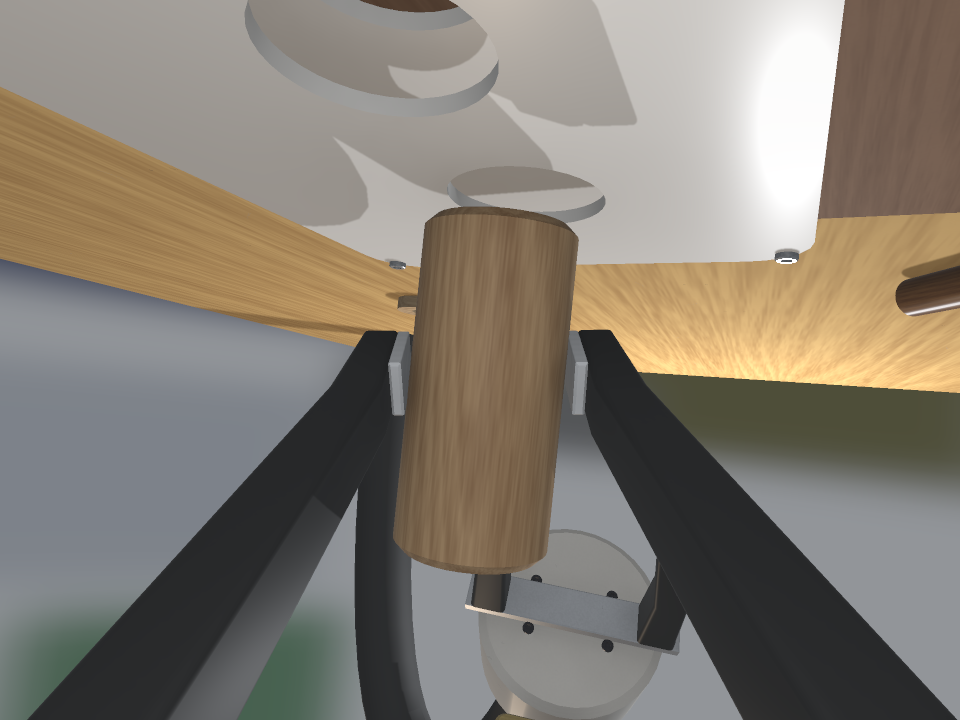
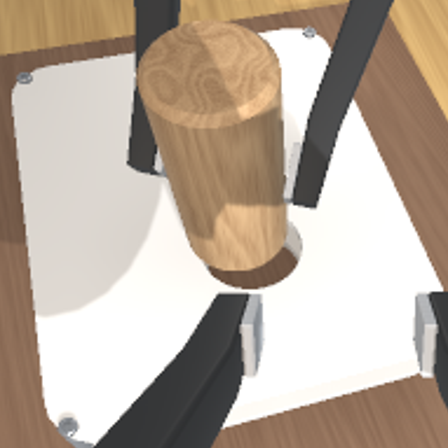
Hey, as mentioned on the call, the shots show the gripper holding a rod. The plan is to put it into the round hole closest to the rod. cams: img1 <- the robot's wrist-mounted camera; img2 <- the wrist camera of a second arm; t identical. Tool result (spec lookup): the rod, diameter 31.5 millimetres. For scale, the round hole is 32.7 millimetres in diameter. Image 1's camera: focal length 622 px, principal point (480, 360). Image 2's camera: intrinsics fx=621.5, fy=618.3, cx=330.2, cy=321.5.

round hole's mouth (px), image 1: (525, 198)
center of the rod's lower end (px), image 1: (502, 224)
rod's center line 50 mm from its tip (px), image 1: (477, 467)
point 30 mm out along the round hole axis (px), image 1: (510, 342)
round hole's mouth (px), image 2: (251, 246)
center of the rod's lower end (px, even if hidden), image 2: (237, 230)
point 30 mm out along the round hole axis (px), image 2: (245, 184)
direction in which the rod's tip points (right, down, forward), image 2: [-0.04, 0.40, 0.91]
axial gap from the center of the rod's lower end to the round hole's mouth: 6.2 mm
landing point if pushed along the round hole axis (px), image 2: (239, 242)
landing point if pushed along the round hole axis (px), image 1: (505, 195)
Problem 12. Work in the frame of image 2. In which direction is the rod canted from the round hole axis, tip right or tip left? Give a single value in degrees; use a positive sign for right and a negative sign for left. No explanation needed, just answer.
+1
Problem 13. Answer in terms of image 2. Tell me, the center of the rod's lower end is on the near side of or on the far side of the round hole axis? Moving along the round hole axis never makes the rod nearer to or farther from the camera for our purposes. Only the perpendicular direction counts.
far side
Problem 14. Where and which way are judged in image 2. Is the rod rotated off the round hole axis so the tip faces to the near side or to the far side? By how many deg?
far side, 5 degrees
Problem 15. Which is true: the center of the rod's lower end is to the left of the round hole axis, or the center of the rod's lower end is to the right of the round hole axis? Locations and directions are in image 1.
left
